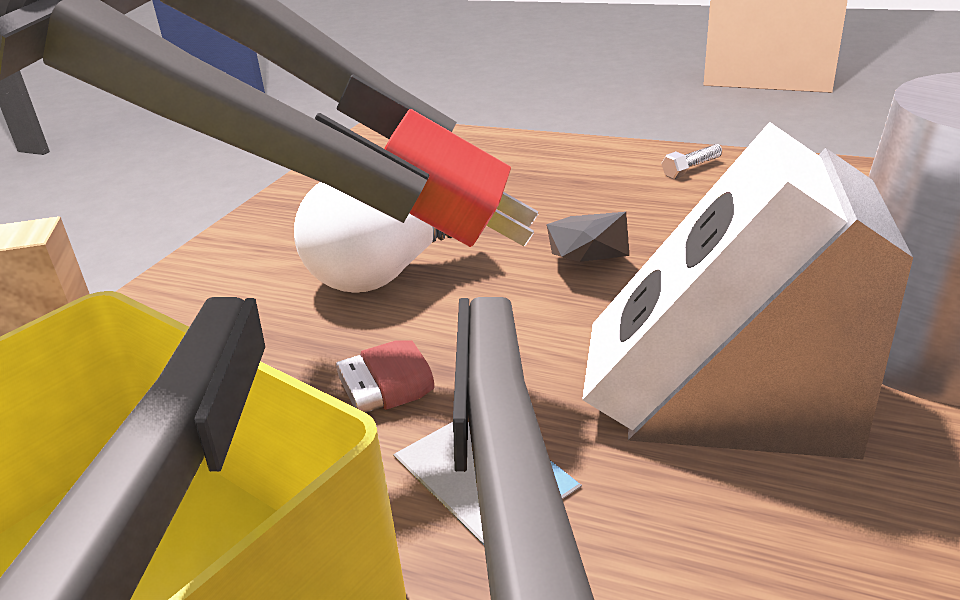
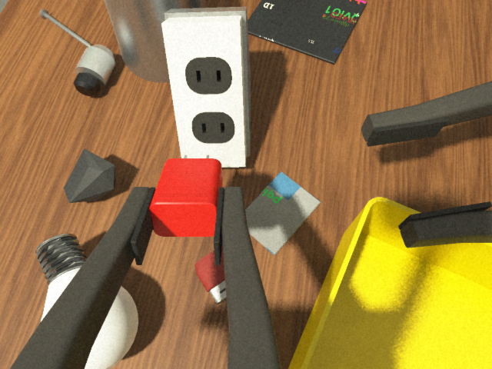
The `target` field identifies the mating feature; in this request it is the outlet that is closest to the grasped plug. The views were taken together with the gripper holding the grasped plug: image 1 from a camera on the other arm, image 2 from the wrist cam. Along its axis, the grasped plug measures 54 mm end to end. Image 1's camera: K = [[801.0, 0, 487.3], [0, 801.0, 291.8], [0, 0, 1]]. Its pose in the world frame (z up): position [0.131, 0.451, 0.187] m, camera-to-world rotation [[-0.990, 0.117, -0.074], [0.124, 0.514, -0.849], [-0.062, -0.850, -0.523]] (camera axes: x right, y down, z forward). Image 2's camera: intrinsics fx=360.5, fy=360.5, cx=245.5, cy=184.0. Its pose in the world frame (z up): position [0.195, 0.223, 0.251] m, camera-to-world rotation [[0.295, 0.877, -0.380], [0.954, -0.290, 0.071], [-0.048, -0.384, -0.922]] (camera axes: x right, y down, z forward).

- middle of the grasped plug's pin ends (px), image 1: [532, 229]
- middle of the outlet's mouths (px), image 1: [639, 305]
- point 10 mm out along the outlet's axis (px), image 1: [615, 289]
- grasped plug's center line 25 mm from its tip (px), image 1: [466, 192]
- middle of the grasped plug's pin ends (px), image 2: [197, 159]
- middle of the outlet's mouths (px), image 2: [213, 128]
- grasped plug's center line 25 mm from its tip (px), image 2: [192, 184]
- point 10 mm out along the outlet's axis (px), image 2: [211, 134]
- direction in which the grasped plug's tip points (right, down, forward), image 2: [0.00, -0.58, 0.82]
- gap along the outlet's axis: 44 mm
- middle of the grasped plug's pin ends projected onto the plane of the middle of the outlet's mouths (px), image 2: [207, 127]
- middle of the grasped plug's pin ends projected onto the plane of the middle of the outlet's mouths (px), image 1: [640, 297]

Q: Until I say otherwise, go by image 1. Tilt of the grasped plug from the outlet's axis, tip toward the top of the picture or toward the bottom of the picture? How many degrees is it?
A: 3 degrees up

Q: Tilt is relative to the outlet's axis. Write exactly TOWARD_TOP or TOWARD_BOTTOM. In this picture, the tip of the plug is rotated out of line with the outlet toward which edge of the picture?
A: TOWARD_TOP

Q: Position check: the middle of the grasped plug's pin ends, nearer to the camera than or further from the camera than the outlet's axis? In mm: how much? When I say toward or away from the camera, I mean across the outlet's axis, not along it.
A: 4 mm further

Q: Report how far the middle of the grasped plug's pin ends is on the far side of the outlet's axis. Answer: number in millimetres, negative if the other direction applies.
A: 4

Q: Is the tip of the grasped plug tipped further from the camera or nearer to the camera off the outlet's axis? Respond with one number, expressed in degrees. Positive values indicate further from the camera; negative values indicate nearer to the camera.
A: 1

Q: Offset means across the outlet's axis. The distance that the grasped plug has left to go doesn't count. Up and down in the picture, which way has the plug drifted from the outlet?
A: Up

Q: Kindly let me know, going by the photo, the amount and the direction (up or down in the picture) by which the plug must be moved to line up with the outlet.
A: Down, 2 mm

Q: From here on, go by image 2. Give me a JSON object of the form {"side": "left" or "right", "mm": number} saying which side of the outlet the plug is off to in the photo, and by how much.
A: {"side": "left", "mm": 4}

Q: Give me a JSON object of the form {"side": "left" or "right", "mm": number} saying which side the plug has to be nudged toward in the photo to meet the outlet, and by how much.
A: {"side": "right", "mm": 4}
